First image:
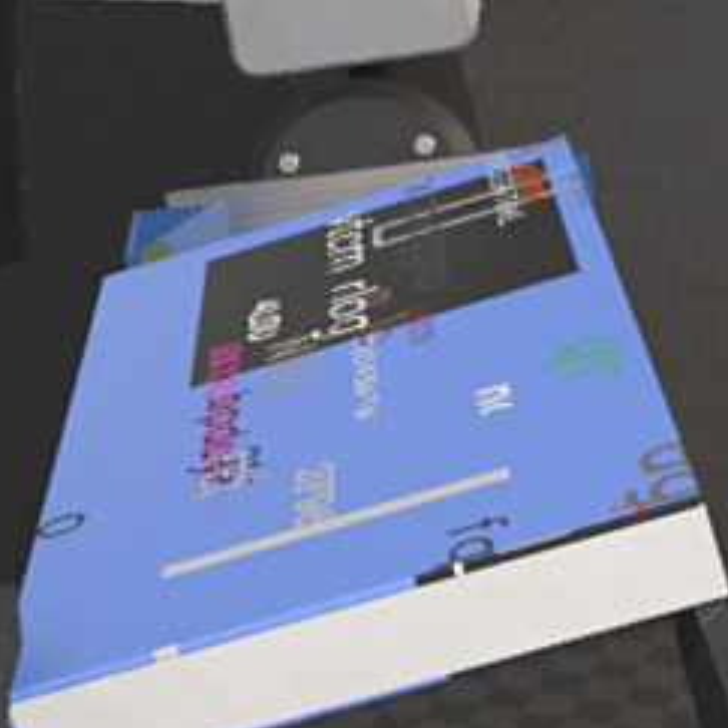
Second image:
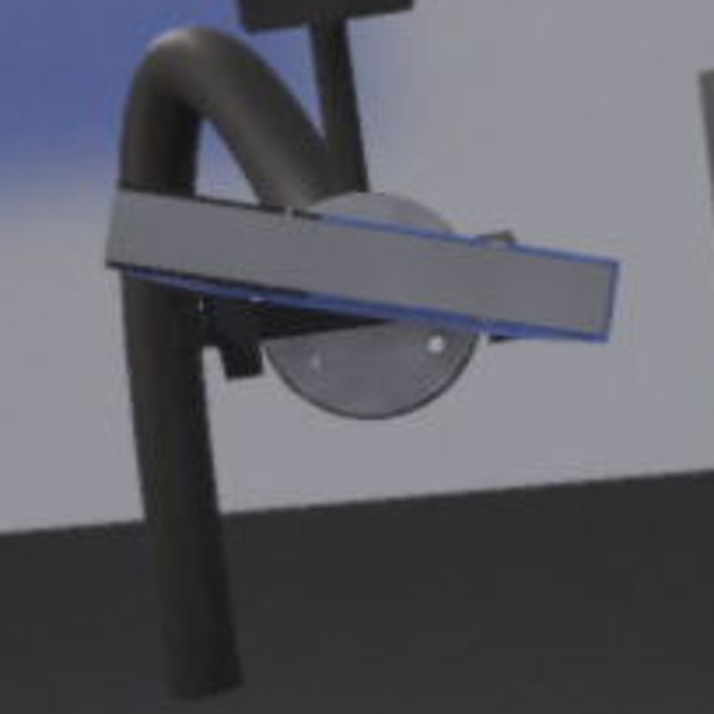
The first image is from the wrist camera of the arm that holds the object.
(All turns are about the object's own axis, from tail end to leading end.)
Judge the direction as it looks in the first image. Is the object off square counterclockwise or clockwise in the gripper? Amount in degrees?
16° counterclockwise
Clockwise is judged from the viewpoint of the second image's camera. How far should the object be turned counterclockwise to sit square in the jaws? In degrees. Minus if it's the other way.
16
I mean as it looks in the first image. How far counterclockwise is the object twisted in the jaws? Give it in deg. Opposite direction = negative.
16
